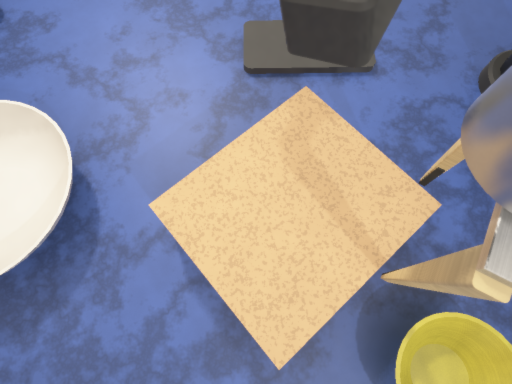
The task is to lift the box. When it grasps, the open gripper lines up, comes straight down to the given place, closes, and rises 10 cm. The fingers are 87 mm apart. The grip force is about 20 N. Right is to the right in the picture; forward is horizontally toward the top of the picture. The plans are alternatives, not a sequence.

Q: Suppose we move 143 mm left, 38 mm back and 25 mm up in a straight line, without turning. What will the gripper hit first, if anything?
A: The box

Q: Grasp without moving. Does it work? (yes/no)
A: no
